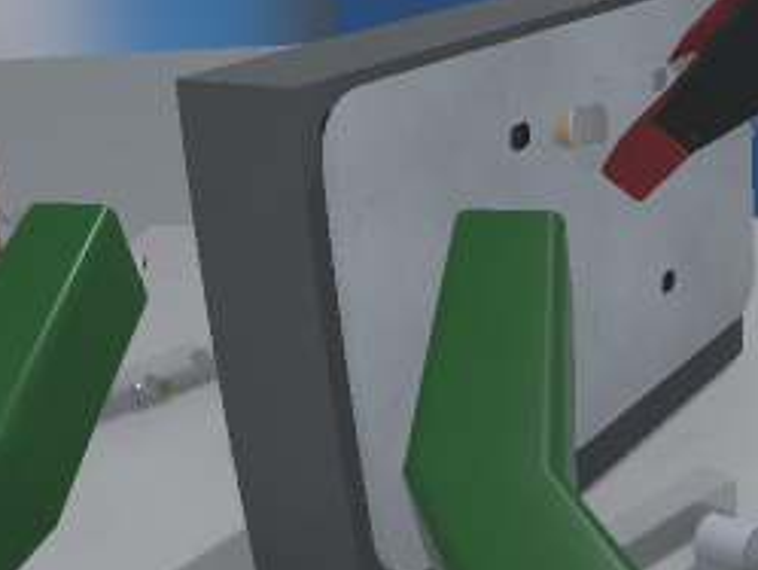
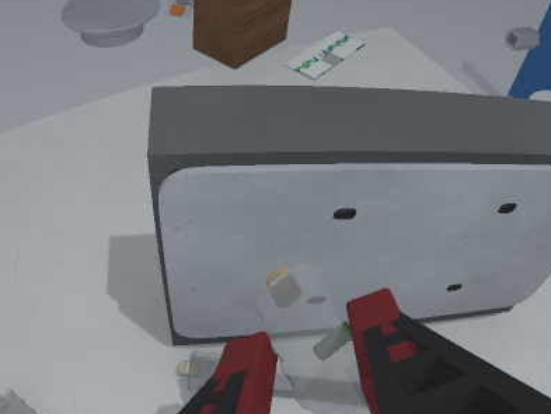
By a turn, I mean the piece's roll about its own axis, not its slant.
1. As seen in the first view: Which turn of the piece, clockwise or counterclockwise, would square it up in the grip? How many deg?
clockwise, 18°
